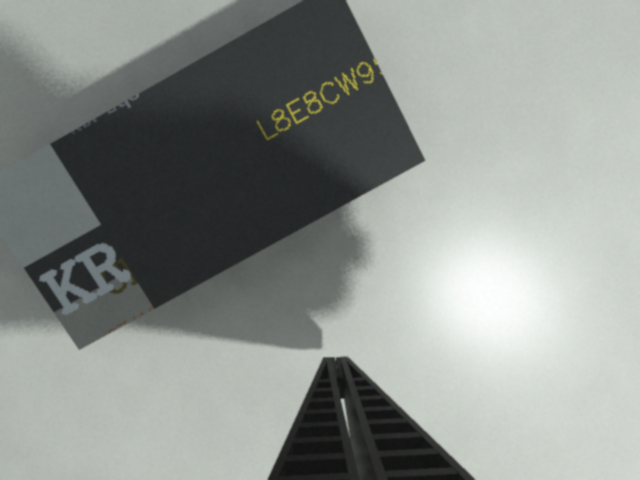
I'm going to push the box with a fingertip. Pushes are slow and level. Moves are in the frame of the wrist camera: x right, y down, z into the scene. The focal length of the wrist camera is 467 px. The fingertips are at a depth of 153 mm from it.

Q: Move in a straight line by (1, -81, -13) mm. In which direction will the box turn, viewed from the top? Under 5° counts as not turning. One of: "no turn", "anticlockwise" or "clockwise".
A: anticlockwise
